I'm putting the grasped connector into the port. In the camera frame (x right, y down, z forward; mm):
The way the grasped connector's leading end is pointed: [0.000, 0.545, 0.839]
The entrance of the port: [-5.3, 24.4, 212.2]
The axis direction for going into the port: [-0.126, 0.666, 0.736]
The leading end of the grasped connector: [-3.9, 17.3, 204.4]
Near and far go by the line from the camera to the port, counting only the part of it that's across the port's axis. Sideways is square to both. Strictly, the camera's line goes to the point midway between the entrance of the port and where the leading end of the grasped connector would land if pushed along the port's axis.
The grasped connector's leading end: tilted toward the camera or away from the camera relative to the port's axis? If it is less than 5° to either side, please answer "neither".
away
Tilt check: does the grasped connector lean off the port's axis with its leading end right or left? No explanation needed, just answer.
right
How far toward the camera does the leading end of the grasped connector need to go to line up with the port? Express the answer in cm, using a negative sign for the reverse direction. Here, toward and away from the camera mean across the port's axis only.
0.00
